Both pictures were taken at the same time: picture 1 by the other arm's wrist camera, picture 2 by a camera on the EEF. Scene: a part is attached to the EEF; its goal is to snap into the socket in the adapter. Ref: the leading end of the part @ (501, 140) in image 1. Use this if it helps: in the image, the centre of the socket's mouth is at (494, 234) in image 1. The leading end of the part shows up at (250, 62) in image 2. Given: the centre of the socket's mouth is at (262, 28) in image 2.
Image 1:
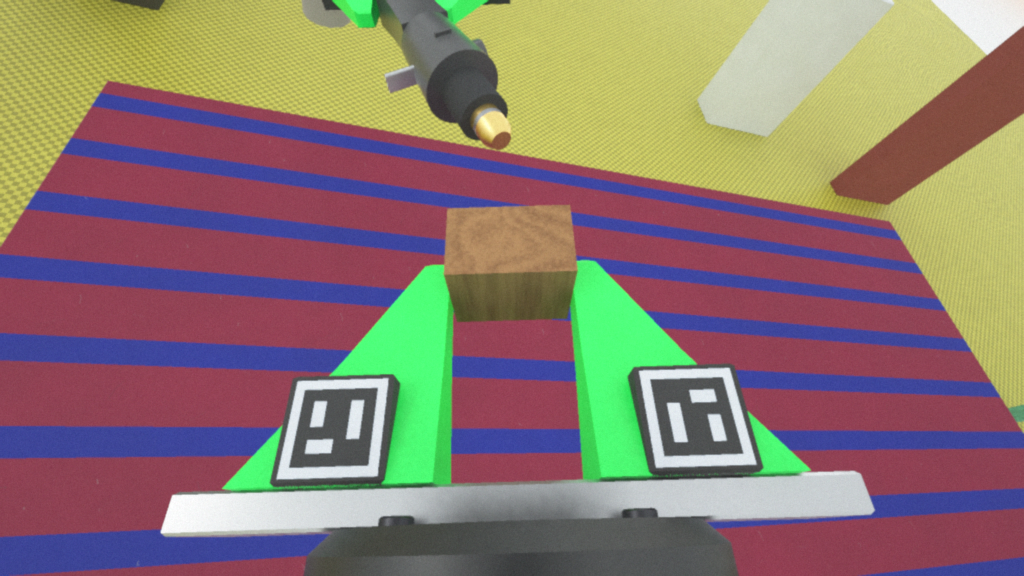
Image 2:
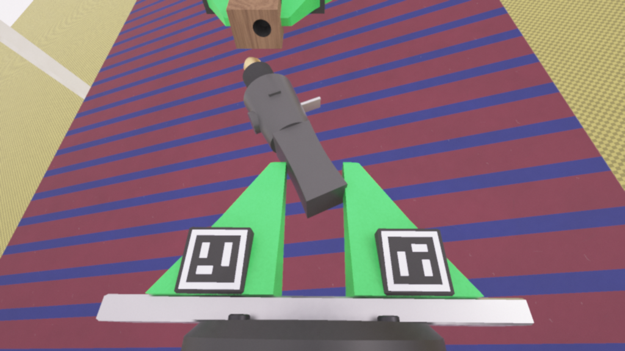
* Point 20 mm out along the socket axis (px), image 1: (493, 168)
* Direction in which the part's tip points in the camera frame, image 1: [0.46, 0.76, -0.46]
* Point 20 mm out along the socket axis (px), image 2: (257, 52)
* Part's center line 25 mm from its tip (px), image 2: (269, 97)
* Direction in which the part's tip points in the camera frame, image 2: [-0.43, -0.79, 0.45]
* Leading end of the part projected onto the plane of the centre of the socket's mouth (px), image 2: (257, 26)
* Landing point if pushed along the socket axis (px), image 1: (503, 230)
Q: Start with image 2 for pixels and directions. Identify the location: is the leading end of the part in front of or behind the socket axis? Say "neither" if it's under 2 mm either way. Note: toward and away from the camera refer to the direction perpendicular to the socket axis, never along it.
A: neither
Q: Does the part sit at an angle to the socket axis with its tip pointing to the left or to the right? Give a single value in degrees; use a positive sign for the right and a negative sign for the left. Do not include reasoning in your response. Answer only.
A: -24
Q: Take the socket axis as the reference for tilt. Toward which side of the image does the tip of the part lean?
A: Left
